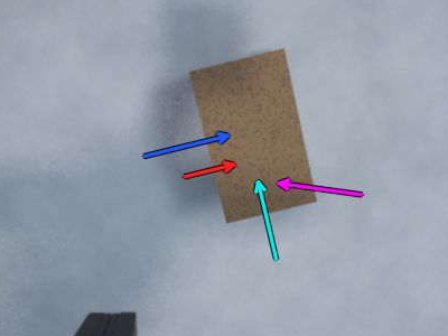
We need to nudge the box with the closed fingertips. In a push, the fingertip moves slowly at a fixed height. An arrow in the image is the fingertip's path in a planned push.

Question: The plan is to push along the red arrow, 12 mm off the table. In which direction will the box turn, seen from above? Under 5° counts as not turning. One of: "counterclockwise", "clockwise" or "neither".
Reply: counterclockwise
